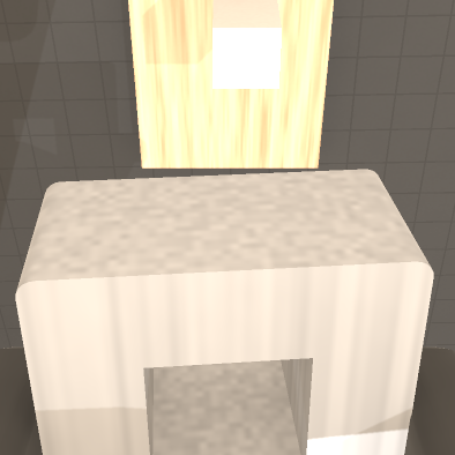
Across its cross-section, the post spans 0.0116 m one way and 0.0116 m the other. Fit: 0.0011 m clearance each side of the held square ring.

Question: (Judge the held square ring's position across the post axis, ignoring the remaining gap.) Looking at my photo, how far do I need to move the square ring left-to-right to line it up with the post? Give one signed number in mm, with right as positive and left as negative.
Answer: +4.6 mm
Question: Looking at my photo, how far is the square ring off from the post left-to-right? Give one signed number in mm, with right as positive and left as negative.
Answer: -4.6 mm
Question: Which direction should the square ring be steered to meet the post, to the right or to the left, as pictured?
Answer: It should be steered to the right.
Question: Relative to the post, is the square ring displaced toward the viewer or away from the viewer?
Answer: Toward the viewer
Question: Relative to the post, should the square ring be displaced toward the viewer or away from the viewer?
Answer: Away from the viewer
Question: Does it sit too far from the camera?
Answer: No.
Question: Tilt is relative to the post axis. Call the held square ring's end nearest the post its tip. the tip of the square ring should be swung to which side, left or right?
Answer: right
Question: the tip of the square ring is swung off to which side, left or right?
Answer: left
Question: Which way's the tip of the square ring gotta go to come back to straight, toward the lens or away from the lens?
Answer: Toward
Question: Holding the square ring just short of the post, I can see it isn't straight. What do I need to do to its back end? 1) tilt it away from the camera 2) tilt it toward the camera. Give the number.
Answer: 1
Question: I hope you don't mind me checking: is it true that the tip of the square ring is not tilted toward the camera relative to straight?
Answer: Yes
